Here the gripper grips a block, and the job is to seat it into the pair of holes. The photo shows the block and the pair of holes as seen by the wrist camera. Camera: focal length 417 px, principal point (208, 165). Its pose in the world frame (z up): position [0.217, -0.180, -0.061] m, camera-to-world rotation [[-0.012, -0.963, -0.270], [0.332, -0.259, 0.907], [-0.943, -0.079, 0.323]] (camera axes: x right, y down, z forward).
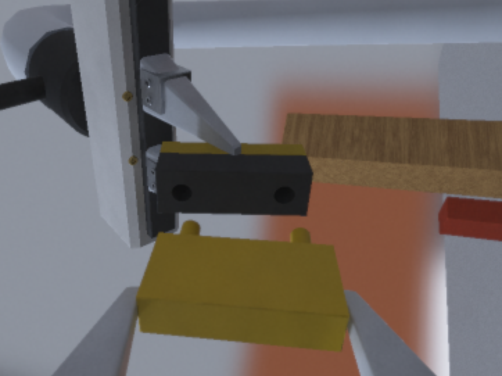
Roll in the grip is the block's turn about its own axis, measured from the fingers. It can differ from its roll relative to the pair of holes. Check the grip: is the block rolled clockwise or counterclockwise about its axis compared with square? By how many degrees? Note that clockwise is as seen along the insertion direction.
0°
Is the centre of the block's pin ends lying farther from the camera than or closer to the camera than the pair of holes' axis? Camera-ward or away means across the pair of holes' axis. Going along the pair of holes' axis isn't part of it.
Farther
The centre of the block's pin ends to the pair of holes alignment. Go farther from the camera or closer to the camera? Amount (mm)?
Closer, 7 mm
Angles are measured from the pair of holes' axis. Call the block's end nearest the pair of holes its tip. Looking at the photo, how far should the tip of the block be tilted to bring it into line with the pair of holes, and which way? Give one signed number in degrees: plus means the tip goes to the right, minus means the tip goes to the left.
-5°
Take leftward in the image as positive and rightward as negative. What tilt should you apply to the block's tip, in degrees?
5°
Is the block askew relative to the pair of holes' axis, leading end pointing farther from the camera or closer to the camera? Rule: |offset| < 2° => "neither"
neither
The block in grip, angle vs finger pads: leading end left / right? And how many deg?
Right, 5°
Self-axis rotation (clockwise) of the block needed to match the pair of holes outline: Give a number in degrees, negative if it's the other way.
1
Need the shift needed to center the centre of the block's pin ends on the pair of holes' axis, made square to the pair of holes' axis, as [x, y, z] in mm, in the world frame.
[6.6, -2.7, 3.3]
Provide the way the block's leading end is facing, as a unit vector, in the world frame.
[0.22, 0.95, 0.21]
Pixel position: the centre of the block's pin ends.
(245, 230)
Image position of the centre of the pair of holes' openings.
(232, 194)
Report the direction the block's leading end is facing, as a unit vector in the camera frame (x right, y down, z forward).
[0.12, -0.47, 0.87]
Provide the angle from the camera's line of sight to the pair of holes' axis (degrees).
33°
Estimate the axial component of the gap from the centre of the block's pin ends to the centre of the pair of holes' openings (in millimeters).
13 mm
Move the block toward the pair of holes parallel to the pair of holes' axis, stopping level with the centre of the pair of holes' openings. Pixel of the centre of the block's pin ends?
(243, 209)
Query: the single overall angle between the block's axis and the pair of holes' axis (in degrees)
5°
